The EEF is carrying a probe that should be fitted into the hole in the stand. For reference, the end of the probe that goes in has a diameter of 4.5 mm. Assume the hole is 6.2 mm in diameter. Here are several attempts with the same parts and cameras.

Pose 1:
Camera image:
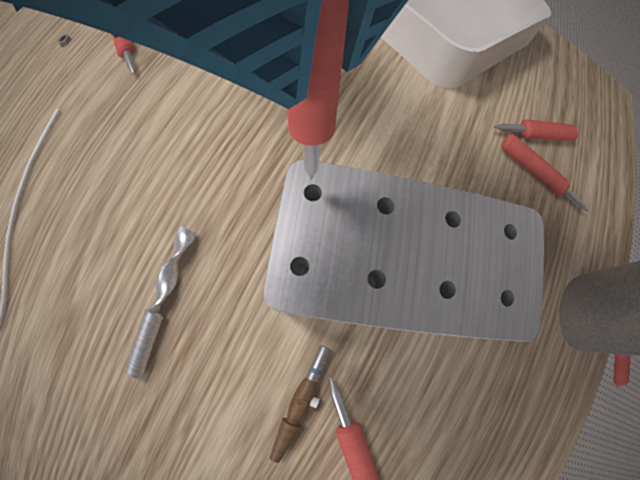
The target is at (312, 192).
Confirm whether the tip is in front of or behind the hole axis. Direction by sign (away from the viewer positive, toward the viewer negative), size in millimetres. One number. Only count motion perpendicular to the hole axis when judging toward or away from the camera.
+1
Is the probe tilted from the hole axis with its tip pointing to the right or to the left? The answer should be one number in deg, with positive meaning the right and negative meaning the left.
+2.0
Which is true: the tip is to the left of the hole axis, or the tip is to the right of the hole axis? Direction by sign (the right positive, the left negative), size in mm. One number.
-1
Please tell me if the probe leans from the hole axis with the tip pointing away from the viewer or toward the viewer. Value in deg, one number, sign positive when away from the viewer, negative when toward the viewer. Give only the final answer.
-8.4
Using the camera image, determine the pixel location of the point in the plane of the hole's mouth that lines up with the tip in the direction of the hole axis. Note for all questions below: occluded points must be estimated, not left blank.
(310, 190)
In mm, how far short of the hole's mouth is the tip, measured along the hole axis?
10 mm

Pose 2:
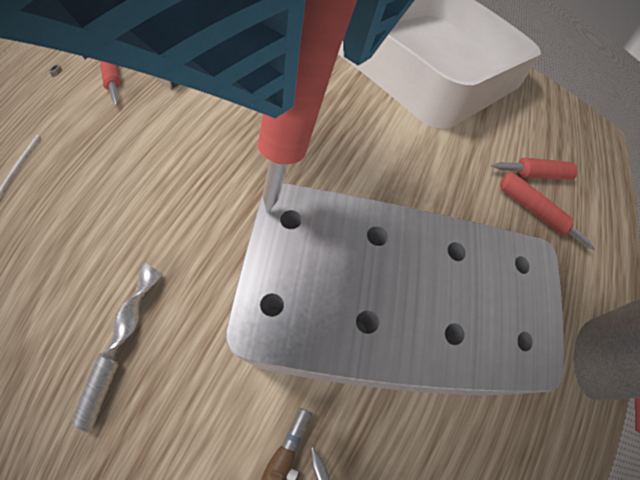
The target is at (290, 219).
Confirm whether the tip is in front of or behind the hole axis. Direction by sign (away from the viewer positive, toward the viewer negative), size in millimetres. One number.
+3
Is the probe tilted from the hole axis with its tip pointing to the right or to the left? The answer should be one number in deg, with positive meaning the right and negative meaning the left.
-10.7
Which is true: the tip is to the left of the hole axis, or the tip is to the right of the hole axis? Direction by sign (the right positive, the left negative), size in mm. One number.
-6
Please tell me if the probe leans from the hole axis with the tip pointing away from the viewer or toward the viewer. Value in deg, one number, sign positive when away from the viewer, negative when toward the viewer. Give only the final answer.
-9.3
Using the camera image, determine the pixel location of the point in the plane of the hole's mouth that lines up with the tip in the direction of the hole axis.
(267, 212)
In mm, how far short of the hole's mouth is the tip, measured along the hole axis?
0 mm

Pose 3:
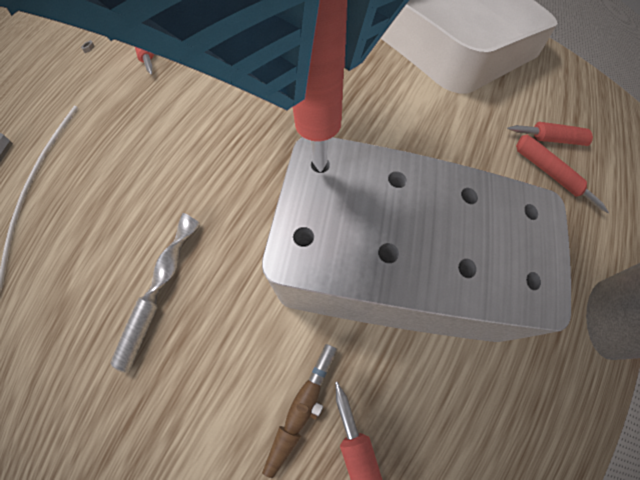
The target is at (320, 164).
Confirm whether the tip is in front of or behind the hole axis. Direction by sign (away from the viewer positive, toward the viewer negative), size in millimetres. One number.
-3
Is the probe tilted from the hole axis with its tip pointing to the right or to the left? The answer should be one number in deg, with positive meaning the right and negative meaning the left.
+2.2
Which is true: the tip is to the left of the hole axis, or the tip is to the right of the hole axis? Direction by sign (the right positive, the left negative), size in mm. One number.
0
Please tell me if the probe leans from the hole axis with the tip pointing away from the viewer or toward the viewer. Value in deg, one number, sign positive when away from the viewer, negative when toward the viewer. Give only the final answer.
+2.2
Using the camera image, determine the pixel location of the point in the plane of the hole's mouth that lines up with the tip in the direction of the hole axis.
(320, 173)
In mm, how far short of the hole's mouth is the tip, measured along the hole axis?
2 mm

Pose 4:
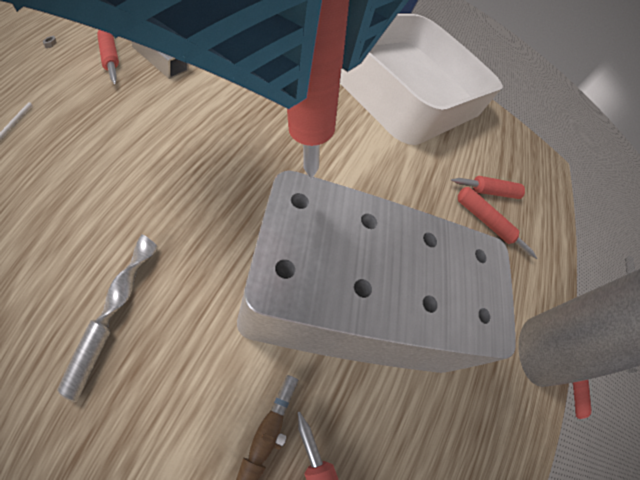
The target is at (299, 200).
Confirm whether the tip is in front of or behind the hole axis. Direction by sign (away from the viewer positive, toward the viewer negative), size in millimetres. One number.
+1
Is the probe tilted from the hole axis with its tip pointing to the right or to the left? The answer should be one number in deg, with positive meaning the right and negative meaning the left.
+11.9
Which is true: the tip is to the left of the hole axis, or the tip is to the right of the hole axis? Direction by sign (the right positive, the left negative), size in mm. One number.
0
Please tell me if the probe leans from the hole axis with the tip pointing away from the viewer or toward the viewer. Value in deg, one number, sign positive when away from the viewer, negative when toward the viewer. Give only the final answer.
+10.4
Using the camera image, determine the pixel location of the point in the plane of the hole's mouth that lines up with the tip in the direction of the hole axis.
(302, 198)
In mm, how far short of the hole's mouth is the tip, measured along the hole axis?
12 mm

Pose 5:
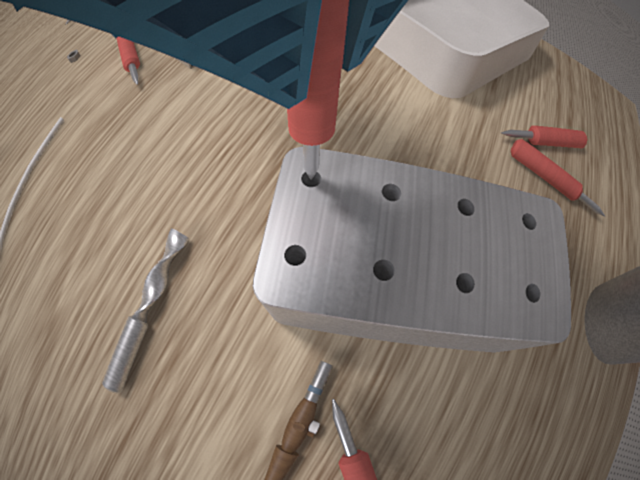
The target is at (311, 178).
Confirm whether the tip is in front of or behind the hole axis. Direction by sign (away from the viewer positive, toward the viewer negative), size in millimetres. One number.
0
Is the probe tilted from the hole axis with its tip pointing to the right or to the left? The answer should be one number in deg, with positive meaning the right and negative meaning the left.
0.0
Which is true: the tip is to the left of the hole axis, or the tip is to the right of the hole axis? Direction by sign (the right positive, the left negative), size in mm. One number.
0
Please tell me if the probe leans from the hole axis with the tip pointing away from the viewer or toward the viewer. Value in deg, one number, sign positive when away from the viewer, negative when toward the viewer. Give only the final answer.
0.0
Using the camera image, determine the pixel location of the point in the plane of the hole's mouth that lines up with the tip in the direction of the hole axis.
(311, 178)
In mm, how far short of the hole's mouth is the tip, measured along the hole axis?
0 mm

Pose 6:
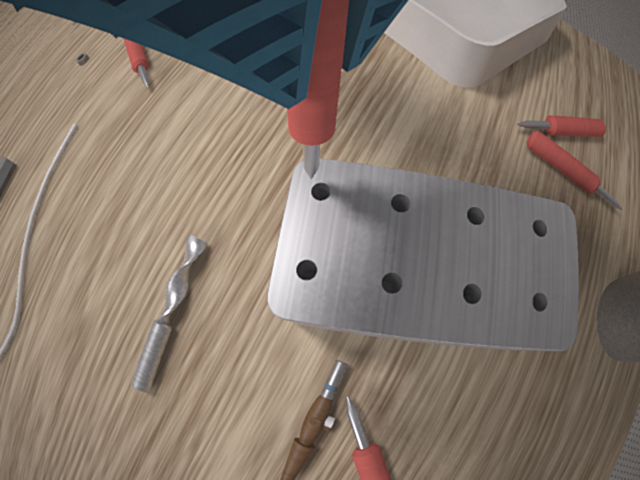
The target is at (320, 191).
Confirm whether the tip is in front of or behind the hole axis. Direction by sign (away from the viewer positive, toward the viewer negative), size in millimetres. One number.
+3
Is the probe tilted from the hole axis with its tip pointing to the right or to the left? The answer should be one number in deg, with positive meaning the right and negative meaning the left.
-4.8
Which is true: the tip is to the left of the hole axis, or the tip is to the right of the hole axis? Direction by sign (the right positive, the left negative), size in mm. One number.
-2
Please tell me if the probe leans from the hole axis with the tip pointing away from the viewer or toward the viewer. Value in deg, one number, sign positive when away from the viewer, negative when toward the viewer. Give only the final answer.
-4.0
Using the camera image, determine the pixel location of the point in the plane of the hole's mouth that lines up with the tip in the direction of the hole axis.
(311, 182)
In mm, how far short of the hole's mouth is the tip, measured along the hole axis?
3 mm

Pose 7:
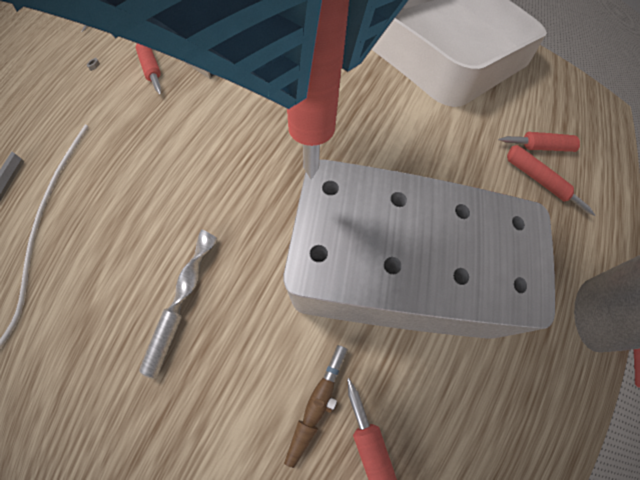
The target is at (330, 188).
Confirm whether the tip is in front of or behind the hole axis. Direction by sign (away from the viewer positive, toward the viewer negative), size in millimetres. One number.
-6
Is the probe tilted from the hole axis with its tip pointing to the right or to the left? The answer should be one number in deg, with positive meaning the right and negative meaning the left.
-1.0
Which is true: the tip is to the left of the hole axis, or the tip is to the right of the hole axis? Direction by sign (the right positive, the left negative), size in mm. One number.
-6
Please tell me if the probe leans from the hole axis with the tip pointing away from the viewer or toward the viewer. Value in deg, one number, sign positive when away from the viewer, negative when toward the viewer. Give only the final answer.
-0.9
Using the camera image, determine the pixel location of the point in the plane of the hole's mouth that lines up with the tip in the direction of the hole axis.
(311, 202)
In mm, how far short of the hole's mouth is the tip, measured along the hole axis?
17 mm

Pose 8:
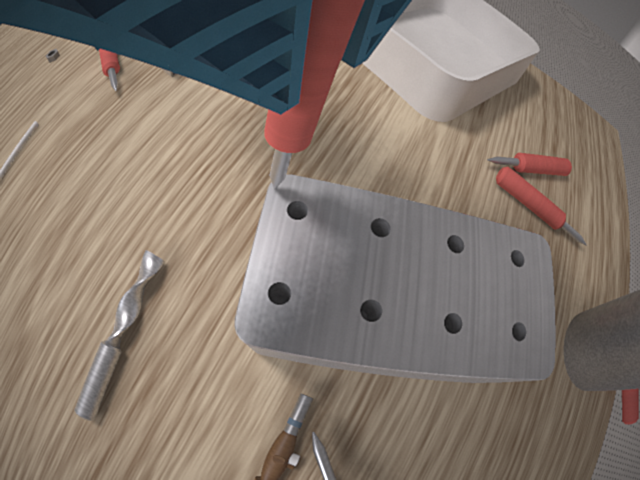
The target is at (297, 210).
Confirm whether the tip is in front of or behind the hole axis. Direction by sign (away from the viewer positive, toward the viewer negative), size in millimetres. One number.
+7
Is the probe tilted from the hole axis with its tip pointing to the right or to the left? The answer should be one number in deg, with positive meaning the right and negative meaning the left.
-7.3
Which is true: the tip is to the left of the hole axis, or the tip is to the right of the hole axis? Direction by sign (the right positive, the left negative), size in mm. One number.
-7
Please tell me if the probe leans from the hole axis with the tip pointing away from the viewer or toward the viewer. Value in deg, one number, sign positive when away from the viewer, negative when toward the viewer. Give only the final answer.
-2.1
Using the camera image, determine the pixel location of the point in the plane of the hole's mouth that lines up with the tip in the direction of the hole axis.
(274, 188)
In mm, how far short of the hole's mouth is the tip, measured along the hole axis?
0 mm
